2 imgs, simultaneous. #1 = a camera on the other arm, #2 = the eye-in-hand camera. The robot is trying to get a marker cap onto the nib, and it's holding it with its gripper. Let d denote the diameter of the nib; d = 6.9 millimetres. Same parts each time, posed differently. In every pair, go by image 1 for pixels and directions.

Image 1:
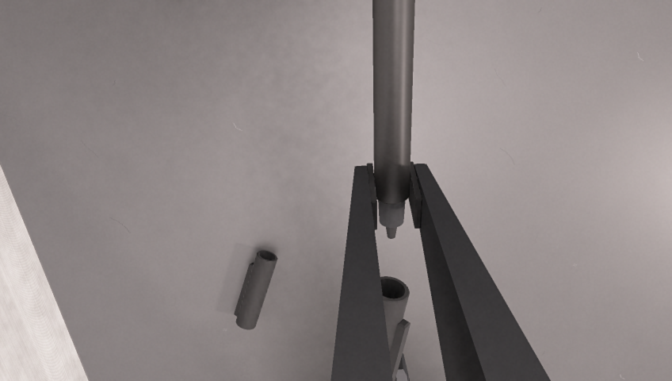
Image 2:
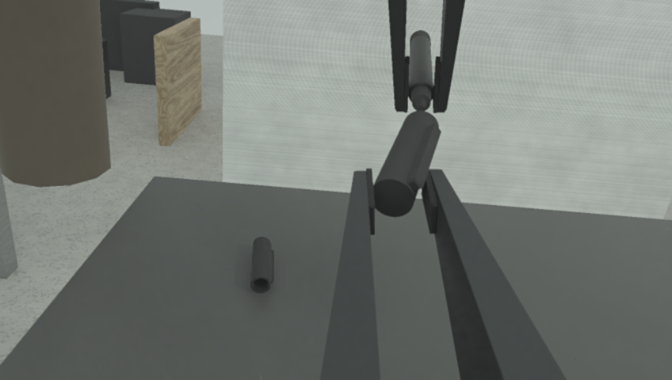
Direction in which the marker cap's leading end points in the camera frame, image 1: [0.13, -0.86, -0.50]

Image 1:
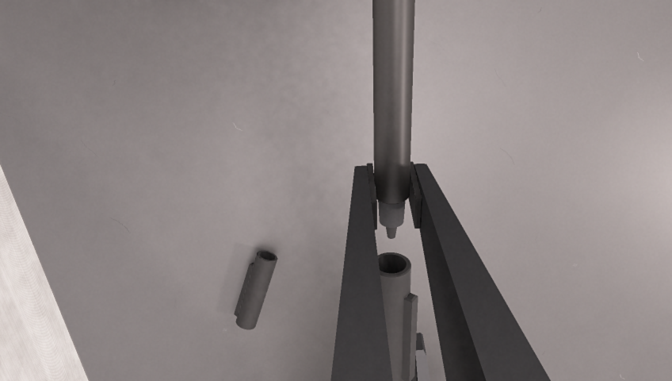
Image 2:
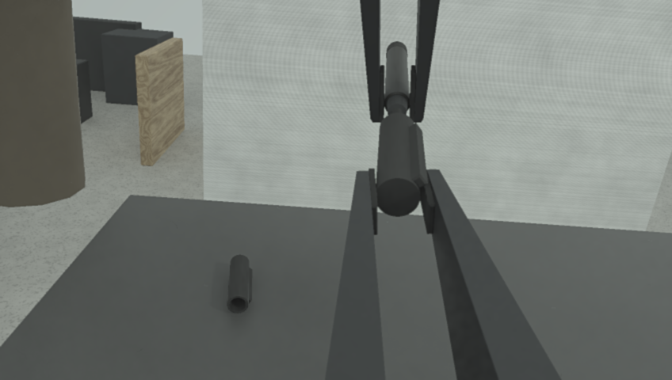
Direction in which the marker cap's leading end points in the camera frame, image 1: [-0.04, -0.87, -0.50]

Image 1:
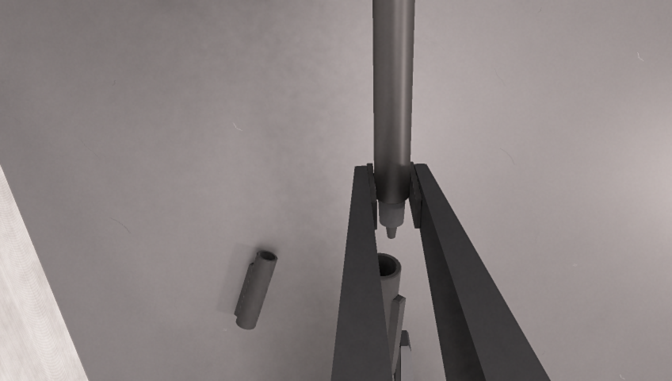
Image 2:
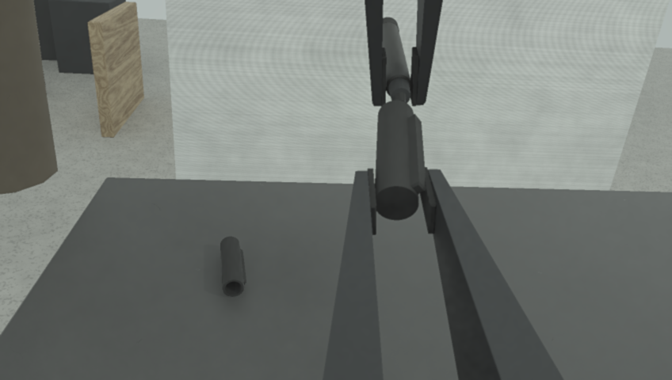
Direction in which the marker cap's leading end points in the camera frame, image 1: [0.02, -0.83, -0.56]

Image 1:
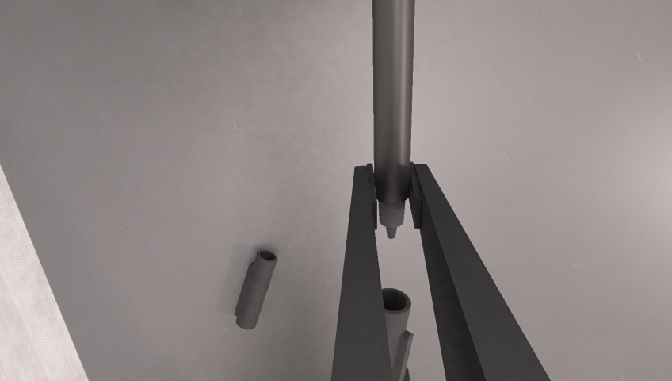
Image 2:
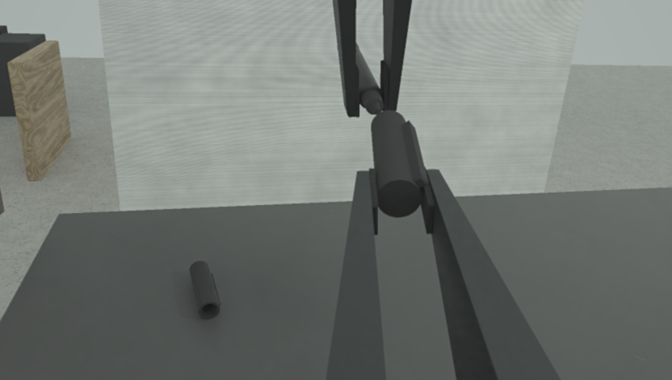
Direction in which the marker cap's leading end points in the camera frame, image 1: [0.09, -0.86, -0.50]

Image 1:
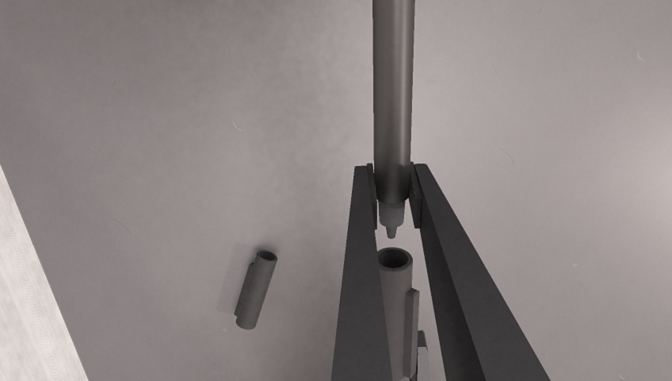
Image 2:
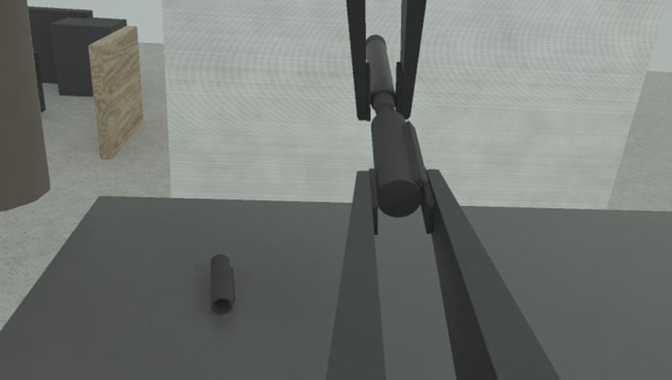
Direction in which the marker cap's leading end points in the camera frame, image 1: [-0.04, -0.87, -0.50]
